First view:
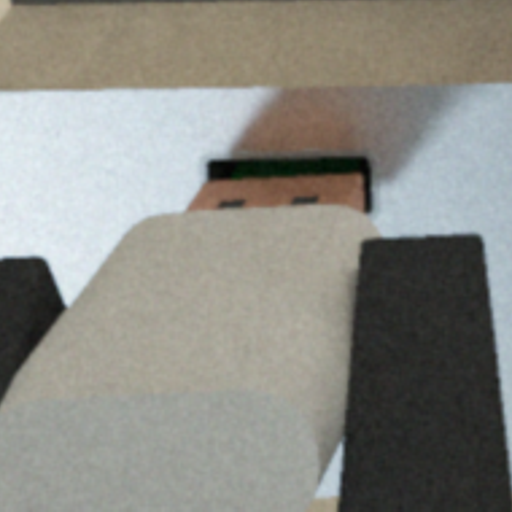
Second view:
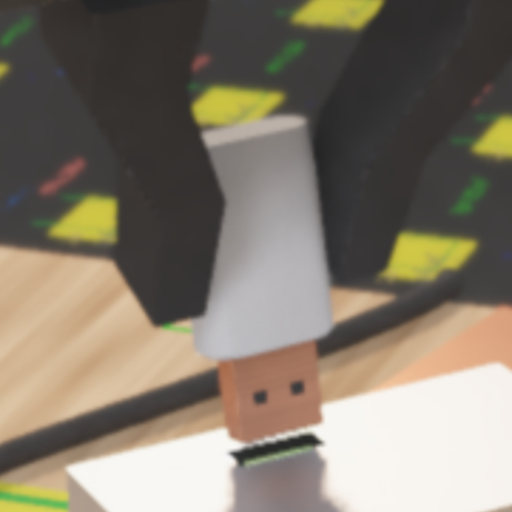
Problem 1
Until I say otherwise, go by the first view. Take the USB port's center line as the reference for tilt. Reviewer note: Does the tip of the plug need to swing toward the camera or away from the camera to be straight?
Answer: The tip needs to swing 9° toward the camera.
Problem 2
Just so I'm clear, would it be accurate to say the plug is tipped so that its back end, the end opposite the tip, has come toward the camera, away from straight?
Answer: Yes
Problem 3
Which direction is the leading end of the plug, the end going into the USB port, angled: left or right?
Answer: right
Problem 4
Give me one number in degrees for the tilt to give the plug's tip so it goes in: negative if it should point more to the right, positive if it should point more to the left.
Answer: +4°
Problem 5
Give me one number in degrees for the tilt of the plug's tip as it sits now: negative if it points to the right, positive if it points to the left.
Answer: -4°
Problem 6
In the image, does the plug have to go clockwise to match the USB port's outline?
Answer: Yes.
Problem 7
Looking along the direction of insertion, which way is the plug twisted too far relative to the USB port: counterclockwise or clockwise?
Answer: counterclockwise
